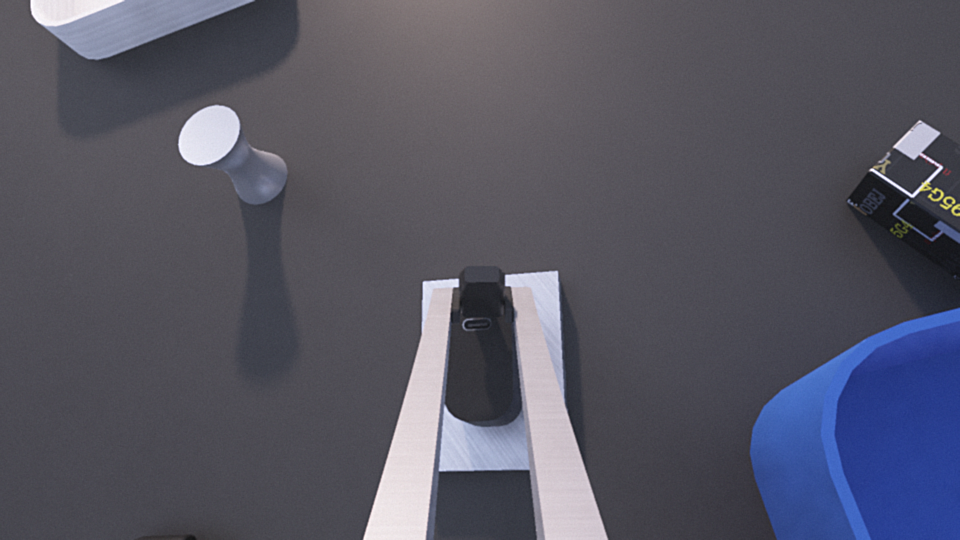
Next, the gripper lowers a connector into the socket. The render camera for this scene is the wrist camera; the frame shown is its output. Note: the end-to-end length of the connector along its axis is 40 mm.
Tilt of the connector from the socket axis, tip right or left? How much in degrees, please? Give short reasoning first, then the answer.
Tip at (482, 314)
30 mm back along its center line: (482, 285)
If it were straight, that would be at (459, 287)
The difference has a component of 22.1 px right
At about 3.44 px/mm, that's 22.1 / 3.44 = 6.4 mm
Its top leans asin(6.4 / 30) = 12° that way, so its tip points left
=> Left, 12°
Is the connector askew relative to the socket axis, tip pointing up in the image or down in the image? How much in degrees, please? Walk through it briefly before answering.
Tip at (482, 314)
30 mm back along its center line: (482, 285)
If it were straight, that would be at (459, 287)
The difference has a component of 0.9 px up in the image
At about 3.36 px/mm, that's 0.9 / 3.36 = 0.3 mm
Its top leans asin(0.3 / 30) = 1° that way, so its tip points down in the image
=> Down, 1°
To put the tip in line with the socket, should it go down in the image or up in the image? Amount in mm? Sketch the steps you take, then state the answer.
Tip at (482, 314), socket at (477, 324)
Gap along the axis ≈ 1.0 mm
Pushed straight in, it lands at (483, 314)
Its miss has a component of 9.0 px up in the image
Scale that way ≈ 2.94 px/mm
Offset = 9.0 / 2.94 = 3.1 mm
=> Down, 3.1 mm
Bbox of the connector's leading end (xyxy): [469, 310, 494, 317]
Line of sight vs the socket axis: 19°
